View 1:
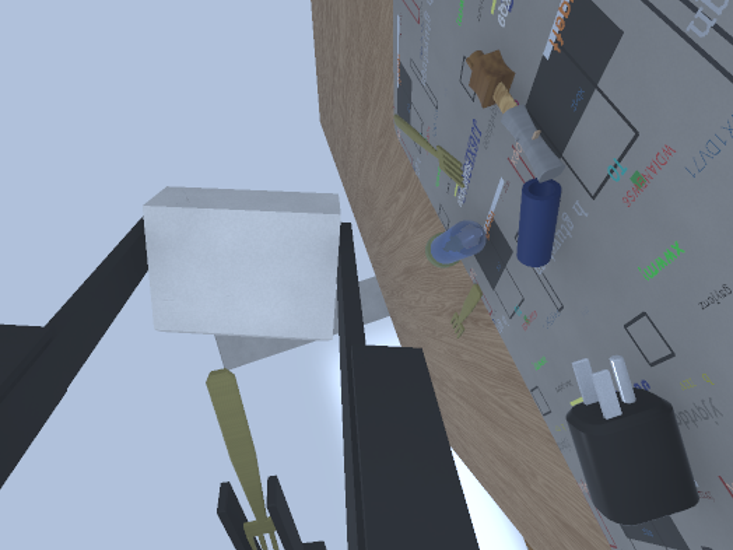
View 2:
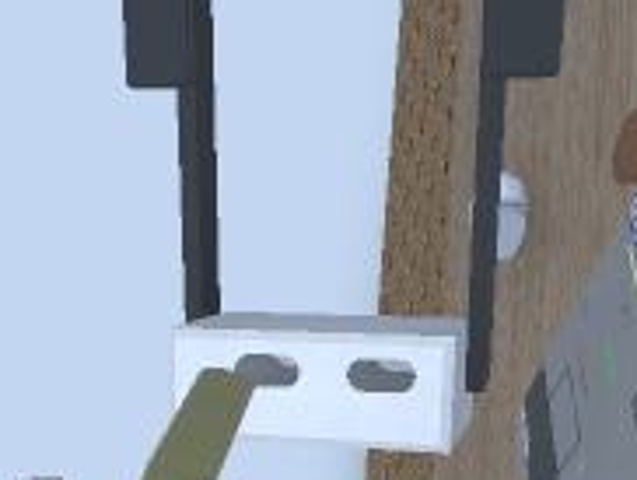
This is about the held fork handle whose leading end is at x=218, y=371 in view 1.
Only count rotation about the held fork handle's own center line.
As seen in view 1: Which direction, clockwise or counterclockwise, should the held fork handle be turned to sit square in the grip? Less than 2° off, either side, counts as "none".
Clockwise
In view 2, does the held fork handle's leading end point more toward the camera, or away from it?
Away
